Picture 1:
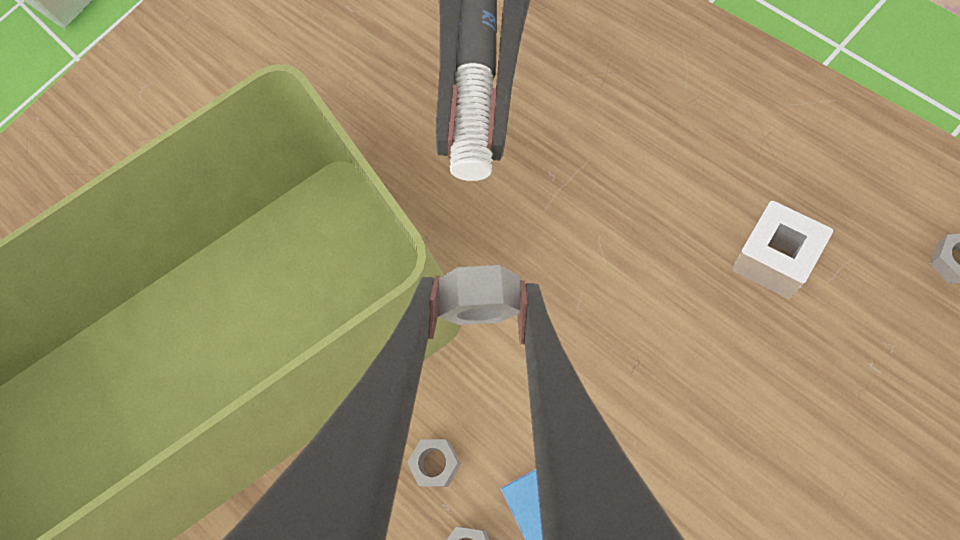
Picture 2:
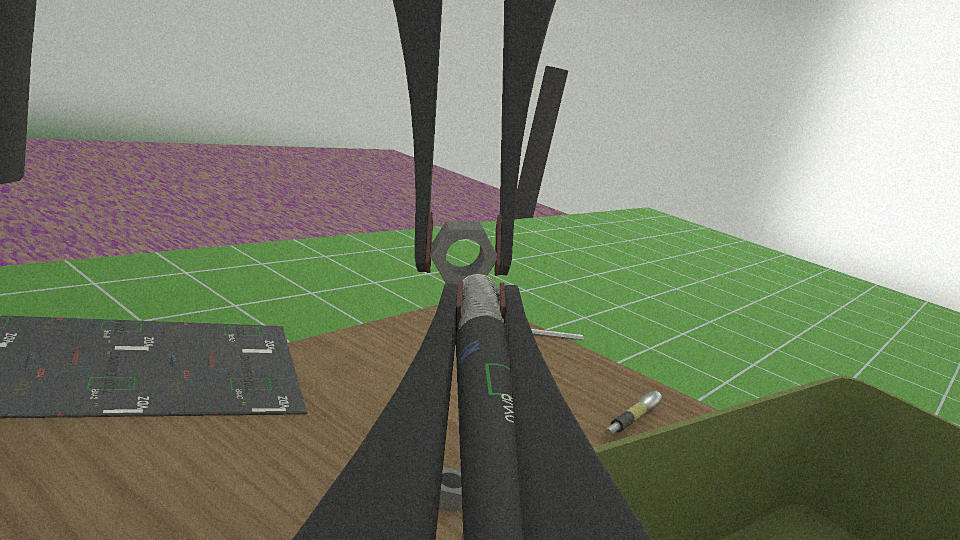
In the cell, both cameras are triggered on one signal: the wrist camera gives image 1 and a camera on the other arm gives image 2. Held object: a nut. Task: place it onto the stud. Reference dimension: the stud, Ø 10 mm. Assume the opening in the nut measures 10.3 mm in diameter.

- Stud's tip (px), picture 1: (471, 171)
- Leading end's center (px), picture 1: (477, 277)
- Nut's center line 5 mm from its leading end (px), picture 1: (479, 299)
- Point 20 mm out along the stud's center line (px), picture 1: (468, 251)
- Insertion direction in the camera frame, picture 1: [0.02, -0.94, 0.33]
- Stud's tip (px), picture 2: (477, 293)
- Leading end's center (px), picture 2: (465, 257)
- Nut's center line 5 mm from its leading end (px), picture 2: (463, 252)
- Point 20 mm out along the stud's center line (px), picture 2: (474, 266)
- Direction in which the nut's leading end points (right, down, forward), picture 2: [0.13, 0.31, -0.94]
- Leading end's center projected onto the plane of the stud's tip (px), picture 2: (468, 291)
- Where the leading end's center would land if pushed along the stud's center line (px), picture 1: (480, 171)

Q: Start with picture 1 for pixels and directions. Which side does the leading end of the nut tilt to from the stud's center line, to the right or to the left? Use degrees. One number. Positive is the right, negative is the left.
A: -4.9

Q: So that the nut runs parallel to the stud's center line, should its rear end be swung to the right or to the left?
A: Left

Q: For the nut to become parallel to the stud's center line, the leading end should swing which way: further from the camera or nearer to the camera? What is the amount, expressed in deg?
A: 0.7° further

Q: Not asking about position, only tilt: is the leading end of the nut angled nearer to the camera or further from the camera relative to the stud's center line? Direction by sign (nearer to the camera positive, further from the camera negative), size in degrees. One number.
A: +0.7
